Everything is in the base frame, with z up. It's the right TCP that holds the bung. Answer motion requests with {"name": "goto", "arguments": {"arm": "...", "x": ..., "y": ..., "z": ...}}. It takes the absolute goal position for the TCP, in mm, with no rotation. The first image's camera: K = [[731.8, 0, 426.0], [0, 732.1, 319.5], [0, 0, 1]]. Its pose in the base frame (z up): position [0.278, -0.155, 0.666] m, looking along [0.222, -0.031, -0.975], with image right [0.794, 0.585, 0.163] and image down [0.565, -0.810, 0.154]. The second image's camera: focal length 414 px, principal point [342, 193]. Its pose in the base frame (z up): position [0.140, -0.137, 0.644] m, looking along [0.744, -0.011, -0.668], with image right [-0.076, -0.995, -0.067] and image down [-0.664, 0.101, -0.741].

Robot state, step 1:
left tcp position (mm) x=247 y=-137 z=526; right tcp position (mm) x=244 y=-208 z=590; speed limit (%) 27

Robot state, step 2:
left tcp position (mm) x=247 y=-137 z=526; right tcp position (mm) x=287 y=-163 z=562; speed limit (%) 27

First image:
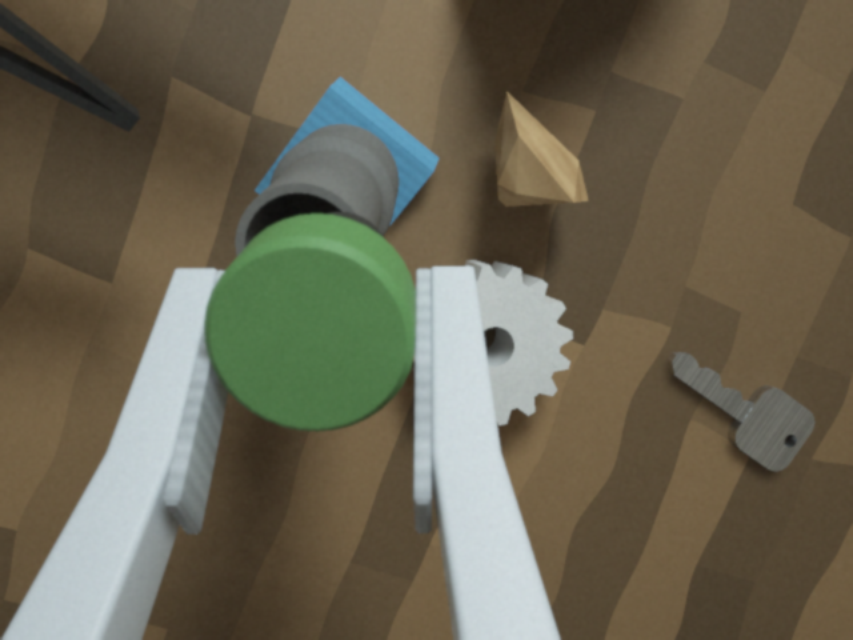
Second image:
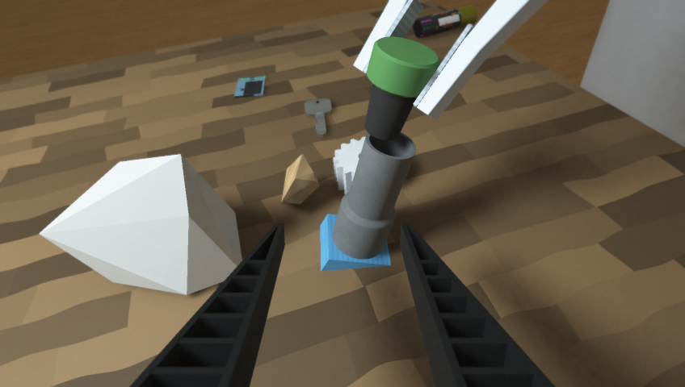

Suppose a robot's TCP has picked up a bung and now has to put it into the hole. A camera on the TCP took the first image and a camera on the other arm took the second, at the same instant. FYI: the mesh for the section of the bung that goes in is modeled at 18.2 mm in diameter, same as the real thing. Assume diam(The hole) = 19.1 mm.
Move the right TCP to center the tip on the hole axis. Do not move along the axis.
{"name": "goto", "arguments": {"arm": "right", "x": 281, "y": -167, "z": 561}}

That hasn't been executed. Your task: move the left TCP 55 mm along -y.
{"name": "goto", "arguments": {"arm": "left", "x": 247, "y": -192, "z": 526}}

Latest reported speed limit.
27%
